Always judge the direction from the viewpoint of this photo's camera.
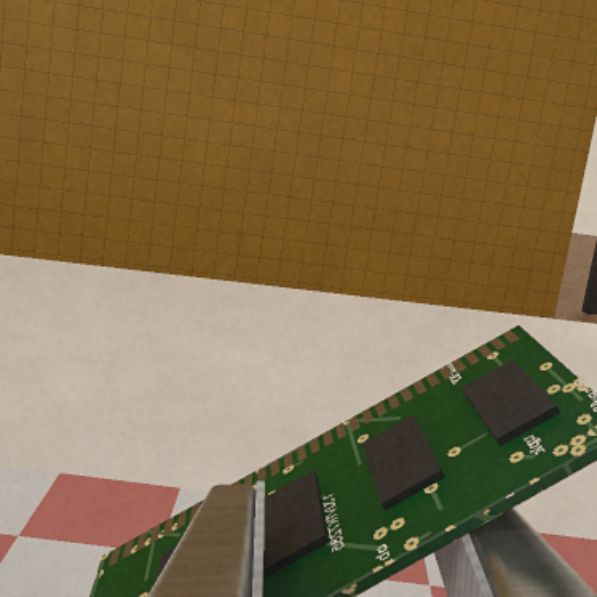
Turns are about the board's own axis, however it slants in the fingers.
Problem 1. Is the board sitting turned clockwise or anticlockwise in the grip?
Anticlockwise
